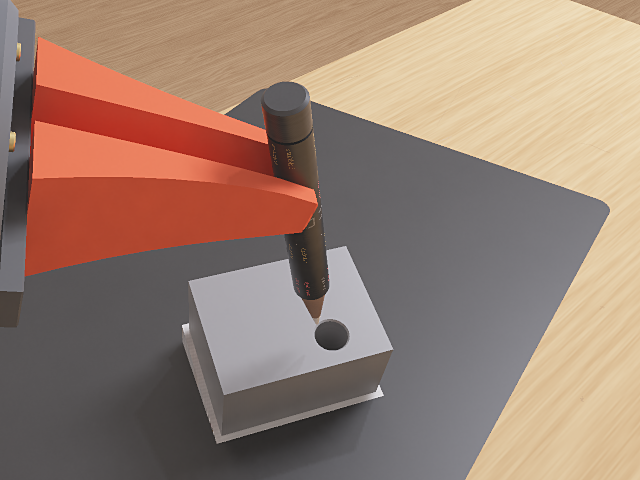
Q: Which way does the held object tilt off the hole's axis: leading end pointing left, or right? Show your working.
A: Leading end at [316, 323]
50 mm back along its center line: [307, 253]
If it were straight, that would be at [333, 252]
The difference has a component of 25.2 px left
At about 2.77 px/mm, that's 25.2 / 2.77 = 9.1 mm
Its tail end leans asin(9.1 / 50) = 10° that way, so its leading end points right
=> Right
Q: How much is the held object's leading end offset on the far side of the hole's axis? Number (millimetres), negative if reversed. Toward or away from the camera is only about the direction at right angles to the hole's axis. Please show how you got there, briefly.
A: Leading end at [316, 323], hole at [331, 334]
Gap along the axis ≈ 10.8 mm
Pushed straight in, it lands at [313, 336]
Its miss has a component of 5.5 px toward the camera
Scale that way ≈ 2.04 px/mm
Offset = 5.5 / 2.04 = 2.7 mm
=> -2.7
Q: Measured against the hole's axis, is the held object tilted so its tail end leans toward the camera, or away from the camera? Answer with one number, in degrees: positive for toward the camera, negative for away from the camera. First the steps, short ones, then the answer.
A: Leading end at [316, 323]
50 mm back along its center line: [307, 253]
If it were straight, that would be at [333, 252]
The difference has a component of 6.7 px toward the camera
At about 2.22 px/mm, that's 6.7 / 2.22 = 3.0 mm
Its tail end leans asin(3.0 / 50) = 3° that way, so its leading end points away from the camera
=> +3
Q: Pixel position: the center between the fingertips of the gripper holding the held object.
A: [305, 188]
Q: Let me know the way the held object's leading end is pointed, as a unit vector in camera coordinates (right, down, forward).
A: [0.07, 0.59, 0.81]
